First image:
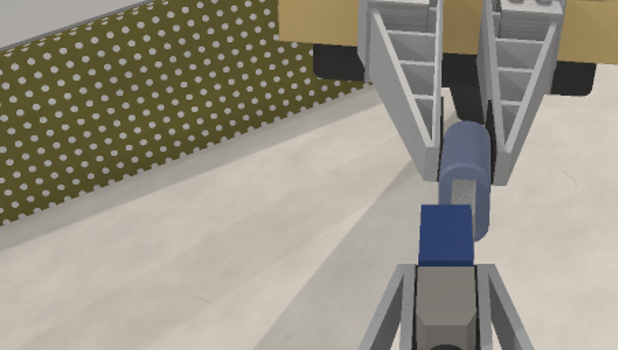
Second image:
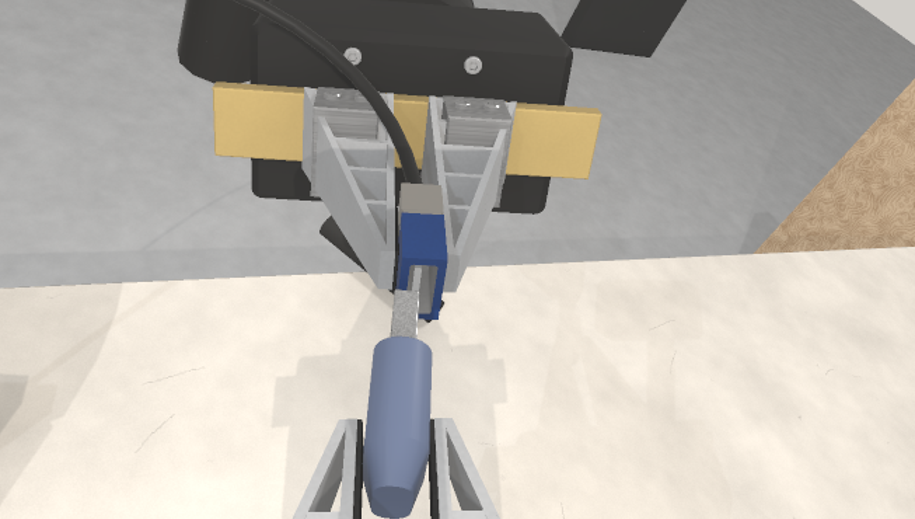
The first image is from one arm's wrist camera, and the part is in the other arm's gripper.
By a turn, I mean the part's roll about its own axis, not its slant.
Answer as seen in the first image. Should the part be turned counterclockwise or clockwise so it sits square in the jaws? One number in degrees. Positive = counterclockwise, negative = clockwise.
-4

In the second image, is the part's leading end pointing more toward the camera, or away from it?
Away
